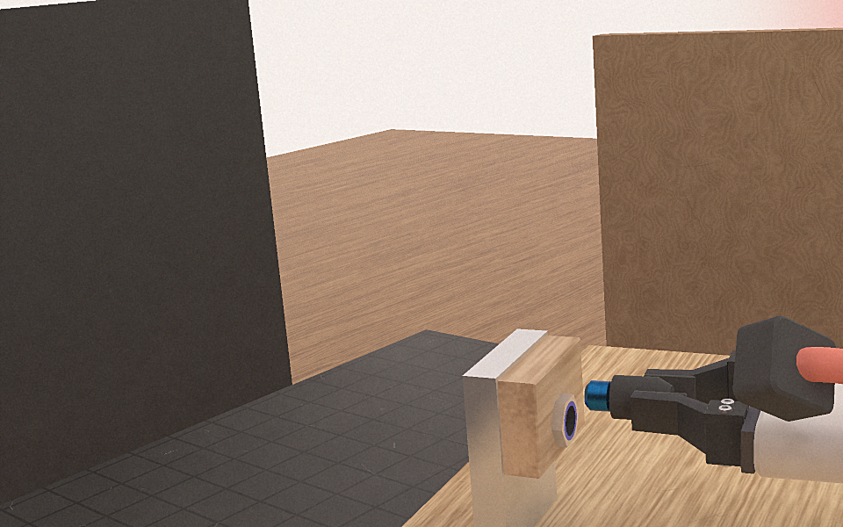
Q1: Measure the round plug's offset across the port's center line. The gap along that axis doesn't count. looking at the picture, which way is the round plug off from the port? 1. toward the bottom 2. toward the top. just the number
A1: 2
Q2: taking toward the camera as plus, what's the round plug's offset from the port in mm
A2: +9 mm
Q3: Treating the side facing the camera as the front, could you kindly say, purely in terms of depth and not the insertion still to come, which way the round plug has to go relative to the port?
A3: Toward the back
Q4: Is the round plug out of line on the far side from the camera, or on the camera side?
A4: On the camera side, 9 mm.
